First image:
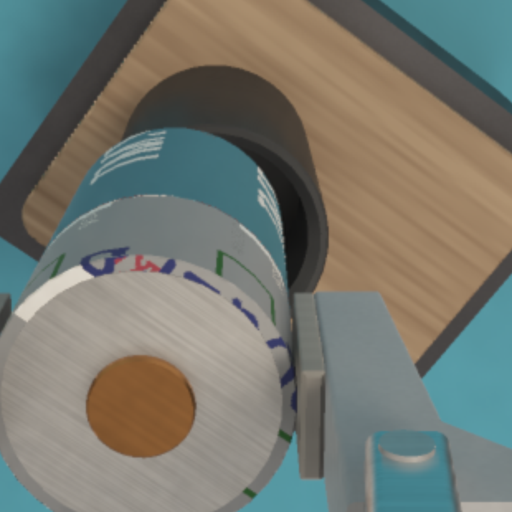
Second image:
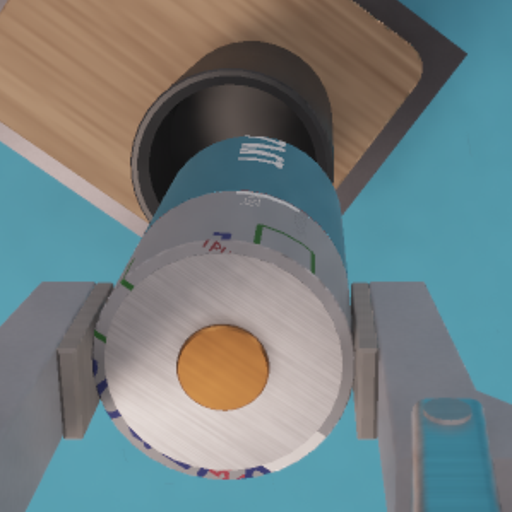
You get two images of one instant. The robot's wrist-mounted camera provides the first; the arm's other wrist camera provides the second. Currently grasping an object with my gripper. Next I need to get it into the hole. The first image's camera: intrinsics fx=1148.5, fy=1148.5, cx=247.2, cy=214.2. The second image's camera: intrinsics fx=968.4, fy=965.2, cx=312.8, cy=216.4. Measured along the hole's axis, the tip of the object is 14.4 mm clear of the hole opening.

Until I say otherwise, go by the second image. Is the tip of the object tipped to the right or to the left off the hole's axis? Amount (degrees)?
1 degree left

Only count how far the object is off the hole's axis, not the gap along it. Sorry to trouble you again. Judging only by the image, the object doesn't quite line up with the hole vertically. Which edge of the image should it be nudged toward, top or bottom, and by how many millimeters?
Top, 6.6 mm

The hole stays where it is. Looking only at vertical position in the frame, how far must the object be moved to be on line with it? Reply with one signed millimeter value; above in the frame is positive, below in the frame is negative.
+6.6 mm

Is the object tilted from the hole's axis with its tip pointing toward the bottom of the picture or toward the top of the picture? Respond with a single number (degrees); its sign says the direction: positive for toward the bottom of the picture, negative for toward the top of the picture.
-1

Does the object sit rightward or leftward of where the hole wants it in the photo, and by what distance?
Rightward, 5.0 mm

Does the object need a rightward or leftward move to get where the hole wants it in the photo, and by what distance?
Leftward, 5.0 mm
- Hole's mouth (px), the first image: (210, 240)
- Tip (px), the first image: (176, 230)
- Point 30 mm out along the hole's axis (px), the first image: (206, 307)
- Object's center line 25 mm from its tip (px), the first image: (165, 285)
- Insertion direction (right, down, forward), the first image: [-0.01, -0.30, 0.95]
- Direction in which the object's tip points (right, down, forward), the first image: [0.00, -0.29, 0.96]
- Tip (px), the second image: (252, 222)
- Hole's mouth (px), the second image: (232, 170)
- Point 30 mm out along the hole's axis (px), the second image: (215, 210)
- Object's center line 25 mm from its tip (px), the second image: (243, 268)
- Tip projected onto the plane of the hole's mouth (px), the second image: (258, 202)
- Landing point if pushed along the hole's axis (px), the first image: (180, 203)
